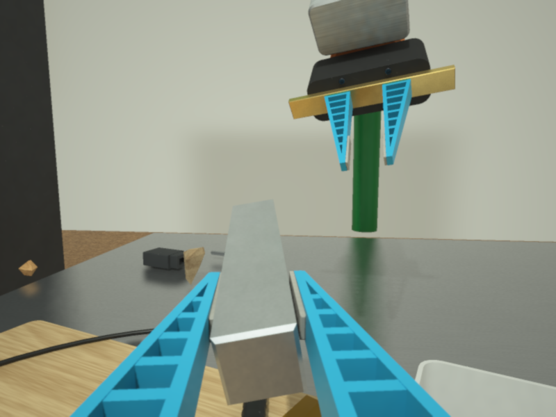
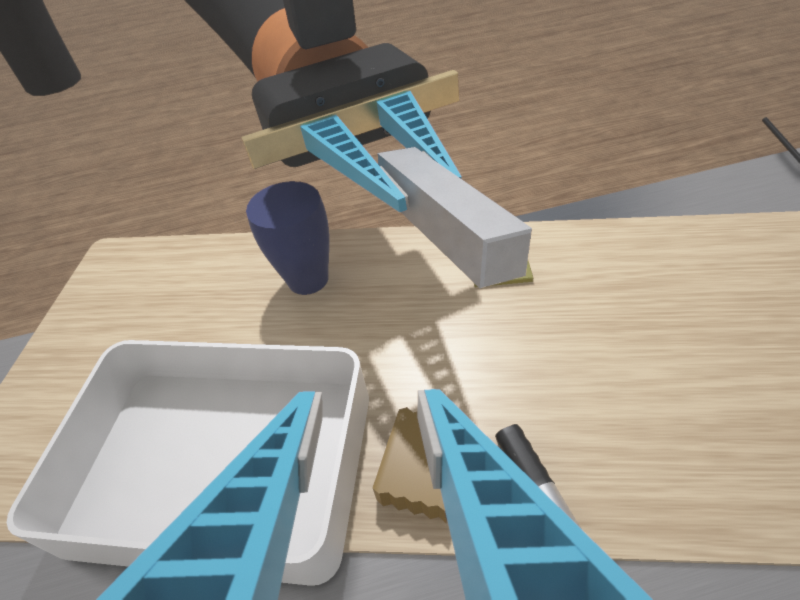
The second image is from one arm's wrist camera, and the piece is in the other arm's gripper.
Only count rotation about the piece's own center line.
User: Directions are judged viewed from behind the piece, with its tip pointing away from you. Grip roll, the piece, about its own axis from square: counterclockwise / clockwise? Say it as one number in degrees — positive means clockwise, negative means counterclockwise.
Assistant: -10

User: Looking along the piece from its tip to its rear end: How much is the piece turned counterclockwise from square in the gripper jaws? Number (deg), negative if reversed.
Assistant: -10

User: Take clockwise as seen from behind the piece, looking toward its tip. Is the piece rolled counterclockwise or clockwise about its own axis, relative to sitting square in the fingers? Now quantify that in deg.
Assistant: counterclockwise, 10°
